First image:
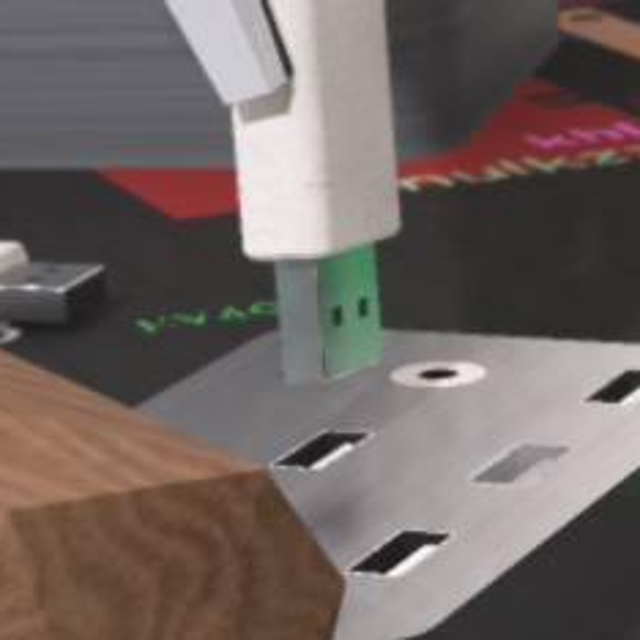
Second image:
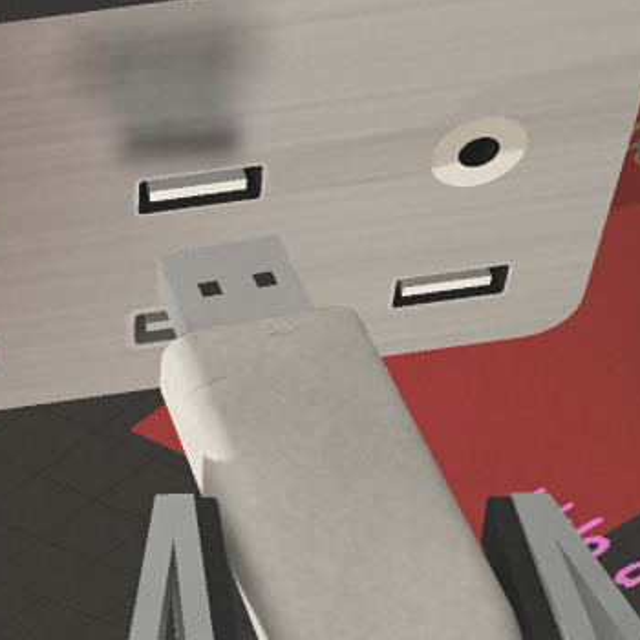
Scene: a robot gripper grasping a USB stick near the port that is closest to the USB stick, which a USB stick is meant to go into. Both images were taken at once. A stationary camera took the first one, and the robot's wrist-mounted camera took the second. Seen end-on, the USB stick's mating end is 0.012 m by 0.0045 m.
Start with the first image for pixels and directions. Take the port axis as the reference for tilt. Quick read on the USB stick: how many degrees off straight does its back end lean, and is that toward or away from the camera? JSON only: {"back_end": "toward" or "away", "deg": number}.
{"back_end": "away", "deg": 6}
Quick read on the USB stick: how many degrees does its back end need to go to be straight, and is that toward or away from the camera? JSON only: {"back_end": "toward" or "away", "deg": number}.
{"back_end": "toward", "deg": 6}
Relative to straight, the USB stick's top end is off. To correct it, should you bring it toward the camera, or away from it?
toward
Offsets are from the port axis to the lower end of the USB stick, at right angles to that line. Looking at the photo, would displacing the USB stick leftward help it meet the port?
Yes
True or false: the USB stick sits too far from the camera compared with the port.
False
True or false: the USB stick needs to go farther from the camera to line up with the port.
True
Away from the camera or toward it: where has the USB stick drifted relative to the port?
Toward it
